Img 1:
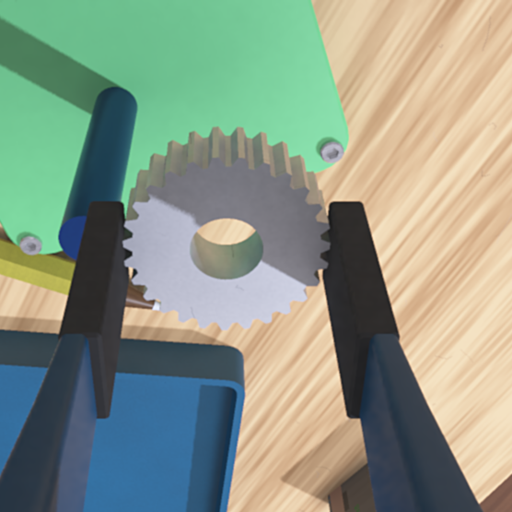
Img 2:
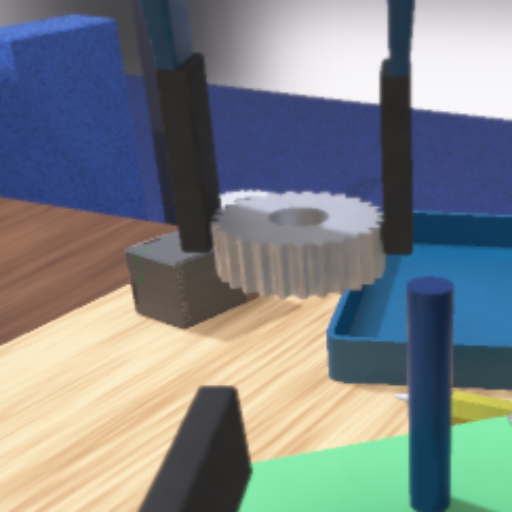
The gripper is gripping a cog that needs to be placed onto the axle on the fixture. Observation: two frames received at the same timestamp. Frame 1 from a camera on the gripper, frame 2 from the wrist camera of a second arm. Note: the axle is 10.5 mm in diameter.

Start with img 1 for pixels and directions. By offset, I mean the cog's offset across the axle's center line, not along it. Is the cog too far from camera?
No
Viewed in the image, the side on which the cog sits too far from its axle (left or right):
Right
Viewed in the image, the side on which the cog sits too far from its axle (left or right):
Right
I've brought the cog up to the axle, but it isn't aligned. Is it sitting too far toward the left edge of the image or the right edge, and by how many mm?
The right edge, 24.7 mm
